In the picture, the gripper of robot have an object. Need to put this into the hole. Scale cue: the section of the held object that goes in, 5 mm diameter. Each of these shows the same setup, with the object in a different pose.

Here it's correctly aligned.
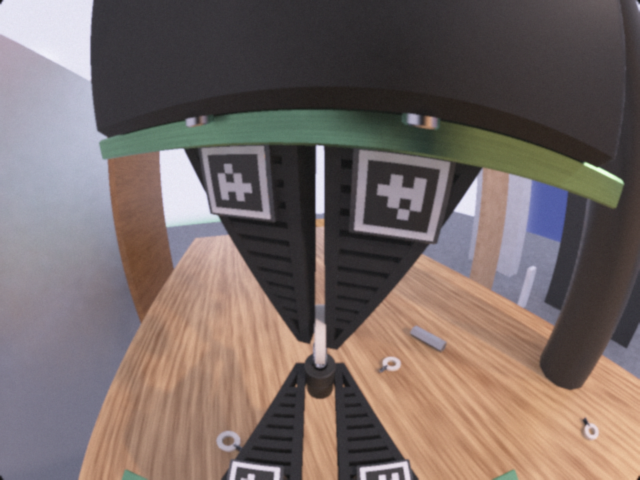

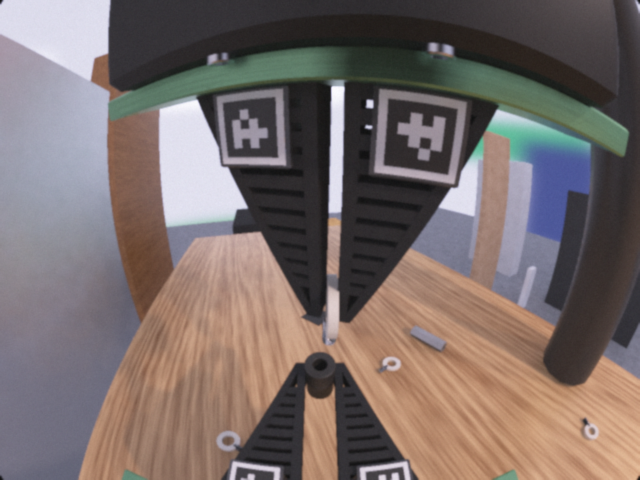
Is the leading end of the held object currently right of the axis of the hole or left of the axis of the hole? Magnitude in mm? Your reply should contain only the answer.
Right, 3.1 mm
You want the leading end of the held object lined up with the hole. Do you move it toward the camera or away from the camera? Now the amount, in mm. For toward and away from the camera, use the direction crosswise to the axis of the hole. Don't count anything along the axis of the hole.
Toward, 3.5 mm
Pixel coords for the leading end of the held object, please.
(329, 340)
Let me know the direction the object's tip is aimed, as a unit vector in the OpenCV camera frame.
[-0.01, 0.83, 0.56]
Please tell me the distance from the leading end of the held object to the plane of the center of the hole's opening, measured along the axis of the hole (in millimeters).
11.9 mm

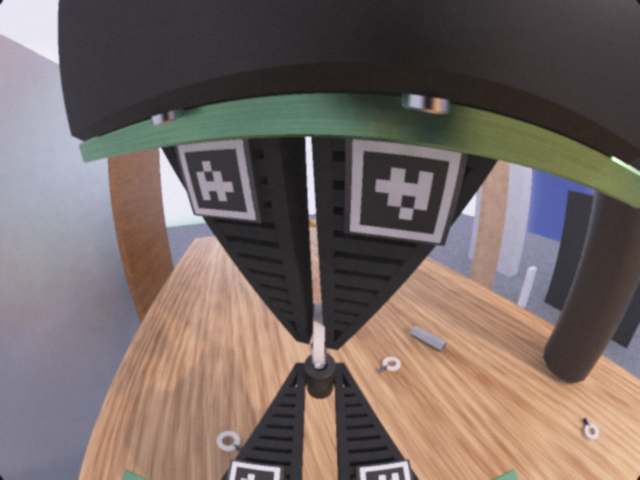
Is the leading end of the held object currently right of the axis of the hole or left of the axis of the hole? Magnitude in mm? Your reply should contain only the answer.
Left, 0.5 mm
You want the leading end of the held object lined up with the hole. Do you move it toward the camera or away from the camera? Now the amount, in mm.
Away, 2.2 mm
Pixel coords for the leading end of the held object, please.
(318, 363)
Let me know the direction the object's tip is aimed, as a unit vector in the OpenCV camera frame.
[-0.01, 0.85, 0.52]
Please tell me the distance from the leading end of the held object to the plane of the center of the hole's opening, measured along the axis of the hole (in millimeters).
4.8 mm
